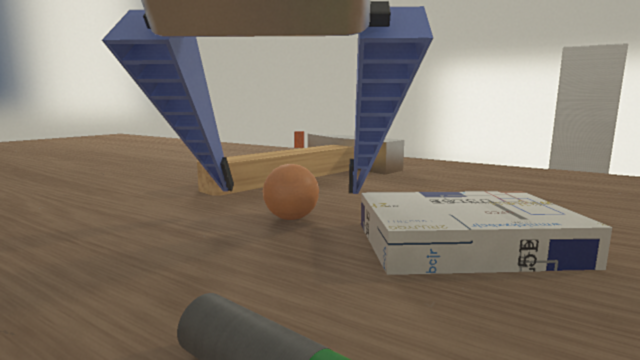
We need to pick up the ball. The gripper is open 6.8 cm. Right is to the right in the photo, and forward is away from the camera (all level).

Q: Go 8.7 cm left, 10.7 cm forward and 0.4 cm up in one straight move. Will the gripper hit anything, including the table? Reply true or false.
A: true
